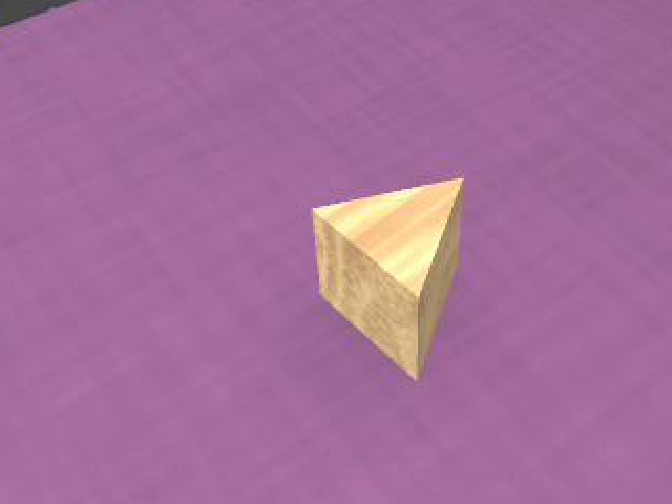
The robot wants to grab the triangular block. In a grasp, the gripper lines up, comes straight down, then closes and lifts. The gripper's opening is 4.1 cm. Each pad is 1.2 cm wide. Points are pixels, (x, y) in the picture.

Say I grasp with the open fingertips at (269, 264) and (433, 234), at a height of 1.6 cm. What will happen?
A finger hits the triangular block on the way in.
